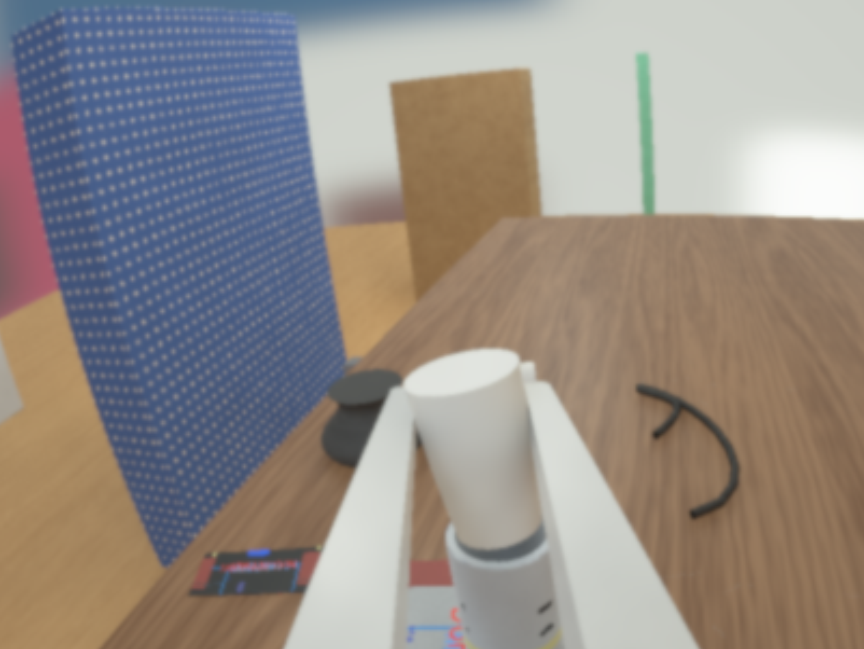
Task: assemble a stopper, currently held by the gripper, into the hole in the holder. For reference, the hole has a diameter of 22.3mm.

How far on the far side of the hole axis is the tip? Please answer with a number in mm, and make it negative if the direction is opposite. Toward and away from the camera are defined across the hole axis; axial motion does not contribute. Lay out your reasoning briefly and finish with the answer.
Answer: Tip at (498, 522), hole at (501, 530)
Gap along the axis ≈ 8.5 mm
Pushed straight in, it lands at (502, 551)
Its miss has a component of 20.9 px to the near side
Scale that way ≈ 2.74 px/mm
Offset = 20.9 / 2.74 = 7.6 mm
=> -7.6
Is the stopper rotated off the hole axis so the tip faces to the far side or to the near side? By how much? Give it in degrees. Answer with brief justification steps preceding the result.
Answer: Tip at (498, 522)
30 mm back along its center line: (467, 399)
If it were straight, that would be at (485, 402)
The difference has a component of 6.1 px to the far side
At about 2.32 px/mm, that's 6.1 / 2.32 = 2.6 mm
Its upper end leans asin(2.6 / 30) = 5° that way, so its tip points to the near side
=> near side, 5°
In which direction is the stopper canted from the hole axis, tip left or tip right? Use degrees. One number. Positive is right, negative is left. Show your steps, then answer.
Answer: Tip at (498, 522)
30 mm back along its center line: (467, 399)
If it were straight, that would be at (485, 402)
The difference has a component of 17.0 px left
At about 5.06 px/mm, that's 17.0 / 5.06 = 3.4 mm
Its upper end leans asin(3.4 / 30) = 7° that way, so its tip points right
=> 7
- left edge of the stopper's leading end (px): (456, 531)
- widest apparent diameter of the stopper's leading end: 88 px
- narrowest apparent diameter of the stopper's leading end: 47 px
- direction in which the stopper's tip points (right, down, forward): [0.20, 0.92, 0.33]
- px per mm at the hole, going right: 4.2
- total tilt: 8°
